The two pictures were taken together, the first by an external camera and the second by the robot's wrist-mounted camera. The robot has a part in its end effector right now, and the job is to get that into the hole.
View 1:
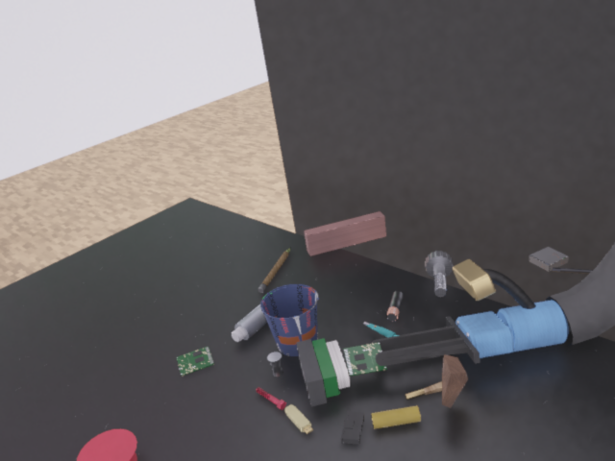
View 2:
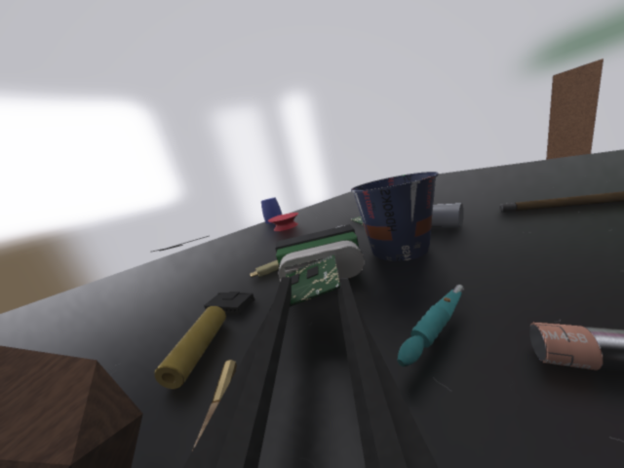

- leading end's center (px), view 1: x=346, y=362
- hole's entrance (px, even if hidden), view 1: x=344, y=362
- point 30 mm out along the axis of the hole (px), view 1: x=369, y=356
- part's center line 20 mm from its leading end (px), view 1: x=363, y=359
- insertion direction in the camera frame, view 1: [-0.97, 0.21, -0.09]
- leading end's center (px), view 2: x=310, y=265
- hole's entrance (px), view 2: x=310, y=263
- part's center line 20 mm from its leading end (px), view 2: x=309, y=278
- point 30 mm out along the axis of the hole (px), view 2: x=312, y=283
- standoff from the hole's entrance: 2.8 mm
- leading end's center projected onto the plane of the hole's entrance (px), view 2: x=310, y=263
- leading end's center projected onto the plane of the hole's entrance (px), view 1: x=344, y=362
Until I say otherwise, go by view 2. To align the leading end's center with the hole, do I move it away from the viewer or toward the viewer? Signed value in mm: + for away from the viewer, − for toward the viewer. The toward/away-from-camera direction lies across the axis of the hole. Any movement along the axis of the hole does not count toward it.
0.1
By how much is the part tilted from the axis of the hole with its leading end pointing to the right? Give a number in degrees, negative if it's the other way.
4
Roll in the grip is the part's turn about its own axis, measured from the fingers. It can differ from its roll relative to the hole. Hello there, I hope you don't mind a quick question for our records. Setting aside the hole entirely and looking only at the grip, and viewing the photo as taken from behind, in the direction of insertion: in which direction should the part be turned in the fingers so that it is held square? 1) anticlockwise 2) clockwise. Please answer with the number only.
2
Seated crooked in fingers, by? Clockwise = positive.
-25°
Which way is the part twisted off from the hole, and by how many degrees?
Counterclockwise, 11°
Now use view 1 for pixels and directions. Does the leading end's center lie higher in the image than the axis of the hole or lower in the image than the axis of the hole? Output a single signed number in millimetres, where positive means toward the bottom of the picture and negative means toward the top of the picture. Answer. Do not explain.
-0.1
